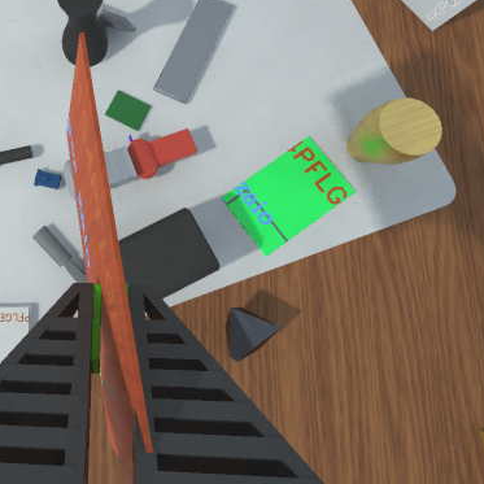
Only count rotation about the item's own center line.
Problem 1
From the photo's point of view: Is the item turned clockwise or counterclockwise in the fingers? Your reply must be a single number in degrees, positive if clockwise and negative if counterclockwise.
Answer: +8
